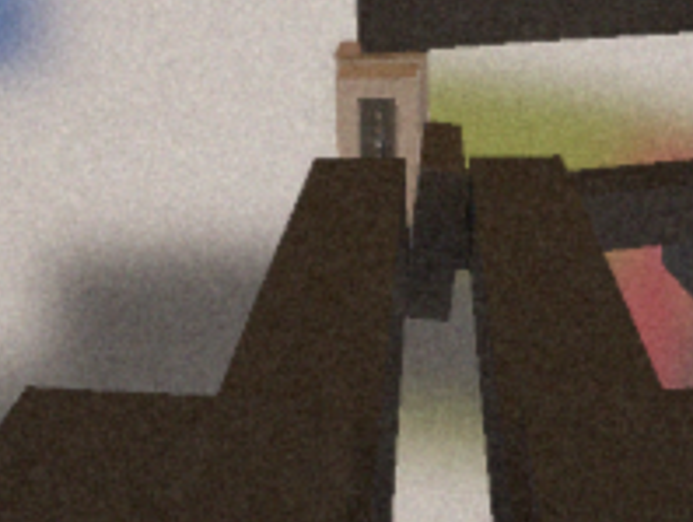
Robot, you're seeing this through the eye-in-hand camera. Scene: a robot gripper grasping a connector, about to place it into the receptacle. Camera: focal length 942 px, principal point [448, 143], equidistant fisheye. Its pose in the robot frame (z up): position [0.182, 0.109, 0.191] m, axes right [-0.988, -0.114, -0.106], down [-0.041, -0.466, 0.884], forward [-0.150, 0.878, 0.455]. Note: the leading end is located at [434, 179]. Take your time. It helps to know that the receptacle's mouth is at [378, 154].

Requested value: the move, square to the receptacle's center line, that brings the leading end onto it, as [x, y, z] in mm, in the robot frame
[7.7, 0.7, 1.3]

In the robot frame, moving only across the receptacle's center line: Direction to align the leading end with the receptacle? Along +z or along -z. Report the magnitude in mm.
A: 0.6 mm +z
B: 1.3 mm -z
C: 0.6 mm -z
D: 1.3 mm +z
D

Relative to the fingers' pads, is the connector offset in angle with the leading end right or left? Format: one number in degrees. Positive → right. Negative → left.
0

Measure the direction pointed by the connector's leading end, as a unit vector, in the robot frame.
[-0.12, 0.97, 0.20]

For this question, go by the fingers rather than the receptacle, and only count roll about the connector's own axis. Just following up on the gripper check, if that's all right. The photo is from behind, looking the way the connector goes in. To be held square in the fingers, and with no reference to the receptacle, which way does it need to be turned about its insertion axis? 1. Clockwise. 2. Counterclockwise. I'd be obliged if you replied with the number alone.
2

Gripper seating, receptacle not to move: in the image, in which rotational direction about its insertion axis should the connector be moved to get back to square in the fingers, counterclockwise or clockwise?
Counterclockwise

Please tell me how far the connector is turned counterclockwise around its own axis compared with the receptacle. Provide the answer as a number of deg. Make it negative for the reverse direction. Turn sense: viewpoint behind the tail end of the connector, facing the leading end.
-8

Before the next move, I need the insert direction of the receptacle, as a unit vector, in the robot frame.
[-0.12, 0.97, 0.20]

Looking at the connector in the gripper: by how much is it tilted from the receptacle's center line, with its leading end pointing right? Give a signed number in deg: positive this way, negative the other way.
0

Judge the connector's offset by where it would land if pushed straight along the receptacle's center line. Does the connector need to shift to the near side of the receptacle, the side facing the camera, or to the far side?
far

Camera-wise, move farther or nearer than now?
Farther
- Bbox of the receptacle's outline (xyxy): [357, 98, 398, 208]
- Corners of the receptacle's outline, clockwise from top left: [357, 98], [396, 98], [398, 207], [361, 208]
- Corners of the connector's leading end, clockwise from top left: [424, 119], [461, 124], [444, 237], [409, 232]
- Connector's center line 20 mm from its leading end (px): [435, 238]
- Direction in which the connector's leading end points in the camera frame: [-0.01, -0.27, 0.96]
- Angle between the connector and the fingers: 0°
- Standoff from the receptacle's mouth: 13.0 mm
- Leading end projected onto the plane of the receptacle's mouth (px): [434, 150]
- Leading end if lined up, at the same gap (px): [372, 183]
